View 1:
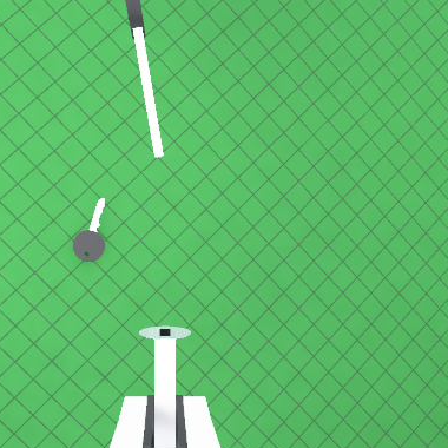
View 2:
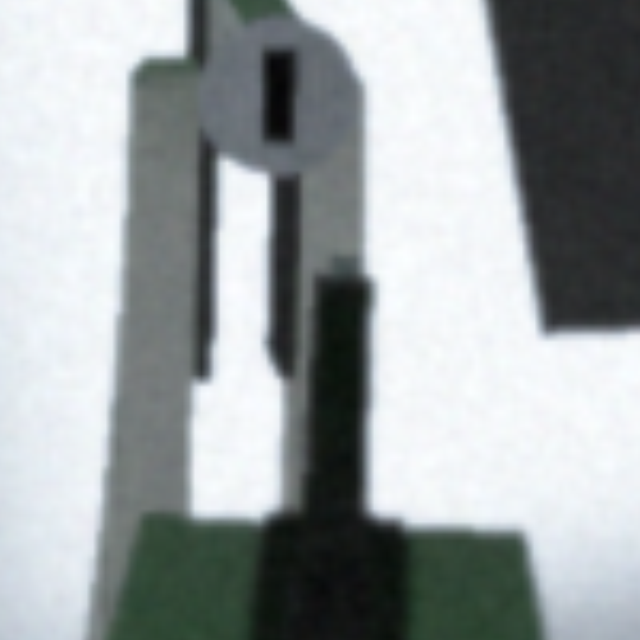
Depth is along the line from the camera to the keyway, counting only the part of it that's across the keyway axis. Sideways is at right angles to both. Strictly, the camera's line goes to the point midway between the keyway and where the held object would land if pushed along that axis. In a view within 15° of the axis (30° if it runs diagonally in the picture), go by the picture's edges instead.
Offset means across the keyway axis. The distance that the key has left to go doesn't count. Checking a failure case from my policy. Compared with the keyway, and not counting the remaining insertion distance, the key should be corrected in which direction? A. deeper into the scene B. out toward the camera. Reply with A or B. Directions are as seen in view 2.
B
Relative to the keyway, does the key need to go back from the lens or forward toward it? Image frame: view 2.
Forward toward the lens, 2 mm.
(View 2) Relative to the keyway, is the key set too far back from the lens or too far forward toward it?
Too far back from the lens, 2 mm.
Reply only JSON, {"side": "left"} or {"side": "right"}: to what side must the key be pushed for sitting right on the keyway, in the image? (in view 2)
{"side": "right"}
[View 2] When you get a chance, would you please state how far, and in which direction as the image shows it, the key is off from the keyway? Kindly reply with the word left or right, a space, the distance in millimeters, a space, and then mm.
left 3 mm
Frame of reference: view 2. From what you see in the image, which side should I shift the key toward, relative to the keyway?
The right
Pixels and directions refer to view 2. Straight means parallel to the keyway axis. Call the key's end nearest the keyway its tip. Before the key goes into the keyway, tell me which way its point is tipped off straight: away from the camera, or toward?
Away
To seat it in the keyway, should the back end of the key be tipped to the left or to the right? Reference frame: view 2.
right
